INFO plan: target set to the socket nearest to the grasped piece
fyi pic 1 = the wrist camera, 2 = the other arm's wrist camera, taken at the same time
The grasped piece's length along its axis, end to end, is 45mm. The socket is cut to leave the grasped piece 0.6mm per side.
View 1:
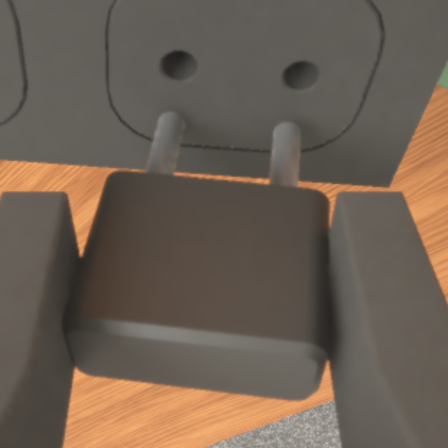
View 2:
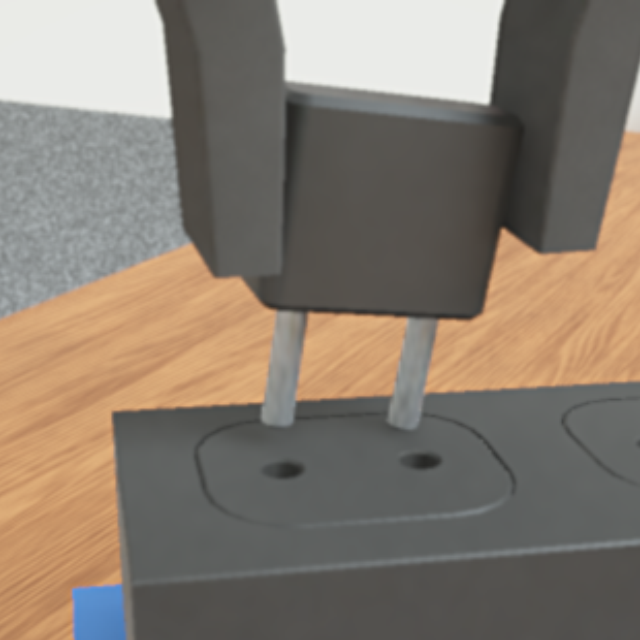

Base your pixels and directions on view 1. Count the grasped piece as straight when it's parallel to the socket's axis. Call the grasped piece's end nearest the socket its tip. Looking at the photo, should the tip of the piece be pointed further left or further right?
It should be pointed further left.

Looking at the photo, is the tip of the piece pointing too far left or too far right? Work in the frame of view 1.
It's pointing too far right.

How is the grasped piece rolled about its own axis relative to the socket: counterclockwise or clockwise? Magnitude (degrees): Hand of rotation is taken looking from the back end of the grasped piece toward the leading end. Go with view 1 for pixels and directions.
Counterclockwise, 5.5°

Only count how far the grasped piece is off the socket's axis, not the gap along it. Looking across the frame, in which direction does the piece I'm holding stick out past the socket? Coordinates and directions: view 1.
To the left.

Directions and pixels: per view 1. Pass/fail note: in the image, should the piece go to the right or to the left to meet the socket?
To the right

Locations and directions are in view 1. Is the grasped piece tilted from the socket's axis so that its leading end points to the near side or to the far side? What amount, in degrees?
Far side, 1.5°

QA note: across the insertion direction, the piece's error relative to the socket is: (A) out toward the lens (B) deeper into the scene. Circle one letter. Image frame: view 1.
B
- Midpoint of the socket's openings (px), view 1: [240, 72]
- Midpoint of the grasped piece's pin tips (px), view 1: [229, 125]
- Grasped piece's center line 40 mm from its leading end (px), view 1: [195, 335]
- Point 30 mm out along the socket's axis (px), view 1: [247, 222]
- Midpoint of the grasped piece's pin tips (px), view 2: [340, 424]
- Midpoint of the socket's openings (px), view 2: [351, 463]
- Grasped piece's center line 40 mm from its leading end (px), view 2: [390, 135]
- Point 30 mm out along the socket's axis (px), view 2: [361, 243]
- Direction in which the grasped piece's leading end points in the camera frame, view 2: [-0.14, 0.89, 0.44]
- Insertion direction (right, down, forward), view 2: [-0.01, 0.89, 0.46]
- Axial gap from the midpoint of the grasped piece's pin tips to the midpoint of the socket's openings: 2 mm
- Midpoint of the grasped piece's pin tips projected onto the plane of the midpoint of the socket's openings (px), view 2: [339, 434]
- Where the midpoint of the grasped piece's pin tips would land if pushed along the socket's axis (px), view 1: [229, 118]

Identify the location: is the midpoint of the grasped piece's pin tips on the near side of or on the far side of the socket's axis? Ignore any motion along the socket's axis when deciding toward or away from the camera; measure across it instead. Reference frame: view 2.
Far side

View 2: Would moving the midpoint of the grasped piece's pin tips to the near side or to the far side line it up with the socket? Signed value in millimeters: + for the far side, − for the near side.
-9
